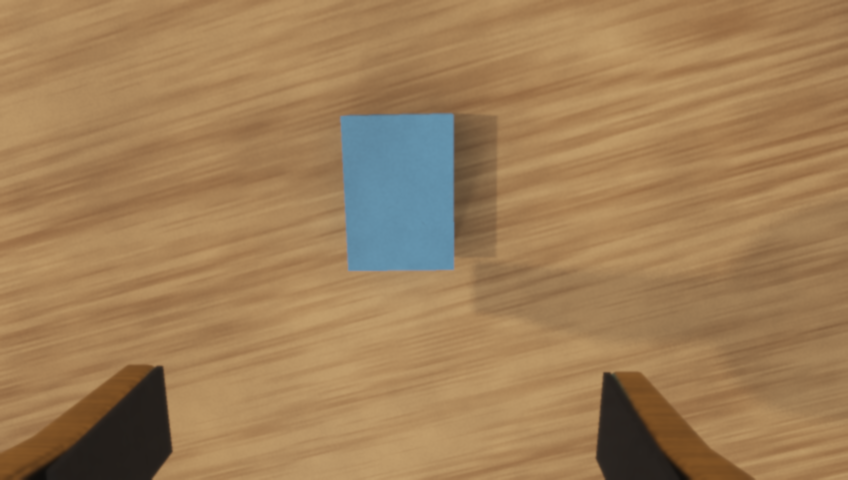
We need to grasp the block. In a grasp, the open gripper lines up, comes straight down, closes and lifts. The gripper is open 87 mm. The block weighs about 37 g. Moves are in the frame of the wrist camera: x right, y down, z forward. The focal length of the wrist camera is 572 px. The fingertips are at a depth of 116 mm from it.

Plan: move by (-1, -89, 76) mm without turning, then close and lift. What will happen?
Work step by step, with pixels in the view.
Open fingertips: (267, 76) and (526, 77)
Their height above the table: 10 mm
Way in: clear.
Between the pads: nothing. They close 2 mm to the side of it.
Answer: The fingers miss it, and close on air.
